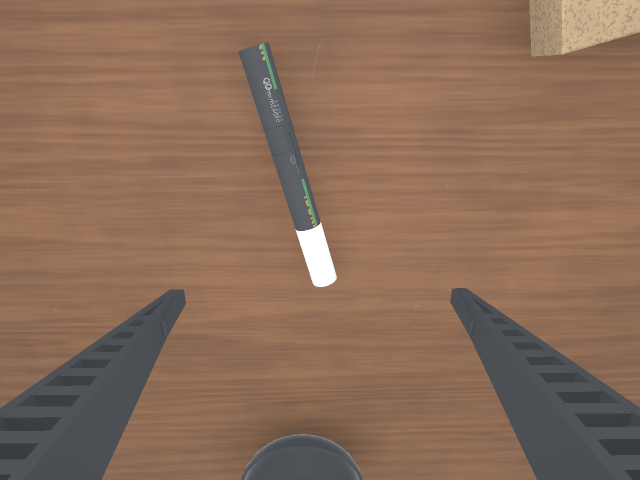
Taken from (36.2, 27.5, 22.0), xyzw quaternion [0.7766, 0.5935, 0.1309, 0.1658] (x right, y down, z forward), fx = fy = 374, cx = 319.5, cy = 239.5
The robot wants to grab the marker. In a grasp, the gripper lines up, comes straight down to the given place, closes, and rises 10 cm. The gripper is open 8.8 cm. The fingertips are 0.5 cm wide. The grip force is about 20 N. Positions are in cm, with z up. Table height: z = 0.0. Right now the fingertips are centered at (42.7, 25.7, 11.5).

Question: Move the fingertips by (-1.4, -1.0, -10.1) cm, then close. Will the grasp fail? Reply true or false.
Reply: true
